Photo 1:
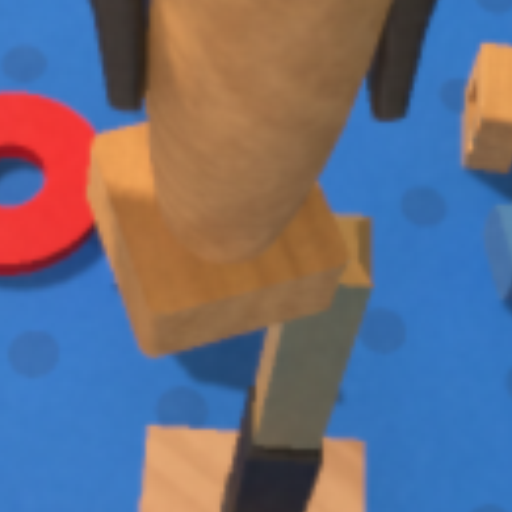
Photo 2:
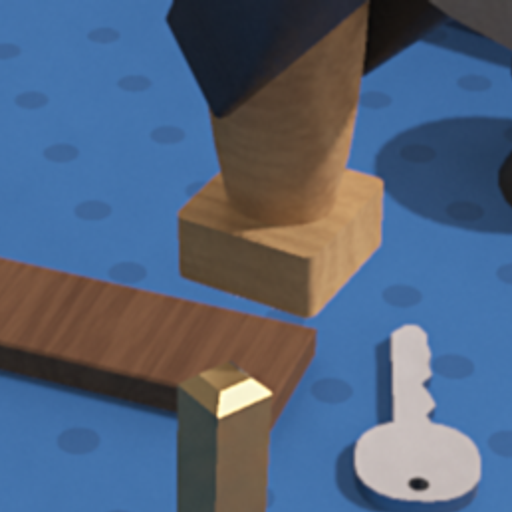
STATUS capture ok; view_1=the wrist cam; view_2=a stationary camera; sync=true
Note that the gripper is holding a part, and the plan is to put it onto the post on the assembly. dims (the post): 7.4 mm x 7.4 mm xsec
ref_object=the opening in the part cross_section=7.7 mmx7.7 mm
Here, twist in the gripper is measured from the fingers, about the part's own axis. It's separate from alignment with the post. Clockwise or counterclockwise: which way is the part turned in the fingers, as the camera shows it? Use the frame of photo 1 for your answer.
counterclockwise
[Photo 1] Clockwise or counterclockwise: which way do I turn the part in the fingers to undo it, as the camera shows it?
clockwise
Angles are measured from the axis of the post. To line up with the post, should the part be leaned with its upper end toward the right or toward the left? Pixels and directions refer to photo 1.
Its upper end should be leaned toward the left.
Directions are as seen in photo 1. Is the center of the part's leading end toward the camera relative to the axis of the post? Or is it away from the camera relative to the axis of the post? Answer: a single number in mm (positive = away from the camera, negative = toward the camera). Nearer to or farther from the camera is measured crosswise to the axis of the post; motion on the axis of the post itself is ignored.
-7.7
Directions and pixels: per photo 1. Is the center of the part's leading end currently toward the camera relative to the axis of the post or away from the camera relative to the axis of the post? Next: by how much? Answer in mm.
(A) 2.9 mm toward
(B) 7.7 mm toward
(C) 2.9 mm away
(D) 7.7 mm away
B
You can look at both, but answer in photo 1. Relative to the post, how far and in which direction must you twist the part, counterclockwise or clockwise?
Twist it 22° clockwise.
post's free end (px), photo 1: (335, 239)
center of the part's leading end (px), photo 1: (207, 246)
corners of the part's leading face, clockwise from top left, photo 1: (83, 186), (265, 142), (336, 308), (143, 363)
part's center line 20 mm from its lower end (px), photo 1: (237, 118)
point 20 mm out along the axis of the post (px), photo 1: (368, 118)
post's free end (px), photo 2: (224, 376)
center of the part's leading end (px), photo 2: (280, 259)
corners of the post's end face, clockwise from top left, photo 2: (198, 374), (228, 361), (250, 379), (221, 392)
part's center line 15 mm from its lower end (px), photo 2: (281, 144)
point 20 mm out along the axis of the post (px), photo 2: (229, 221)
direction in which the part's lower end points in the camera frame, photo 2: [0.06, 0.75, 0.65]
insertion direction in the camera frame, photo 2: [0.02, 0.77, 0.64]
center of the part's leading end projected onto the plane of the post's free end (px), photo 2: (277, 314)
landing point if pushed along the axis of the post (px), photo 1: (201, 287)
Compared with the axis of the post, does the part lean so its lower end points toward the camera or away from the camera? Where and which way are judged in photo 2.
away
